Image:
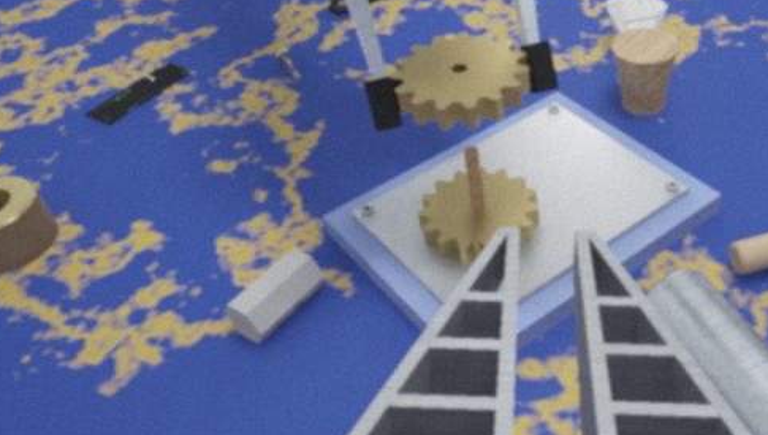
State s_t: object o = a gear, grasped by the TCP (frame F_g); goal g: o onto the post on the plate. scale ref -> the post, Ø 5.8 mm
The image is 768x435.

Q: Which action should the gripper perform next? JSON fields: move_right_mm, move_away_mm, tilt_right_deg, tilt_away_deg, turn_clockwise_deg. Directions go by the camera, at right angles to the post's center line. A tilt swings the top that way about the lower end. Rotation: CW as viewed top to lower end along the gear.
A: {"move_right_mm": 0.0, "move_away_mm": 0.0, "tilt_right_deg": 0, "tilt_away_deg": 0, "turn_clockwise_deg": 0}
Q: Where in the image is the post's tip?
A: (470, 150)
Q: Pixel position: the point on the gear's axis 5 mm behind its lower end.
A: (460, 77)
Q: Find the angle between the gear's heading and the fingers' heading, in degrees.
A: 32
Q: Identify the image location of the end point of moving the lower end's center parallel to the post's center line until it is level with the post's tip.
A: (470, 150)
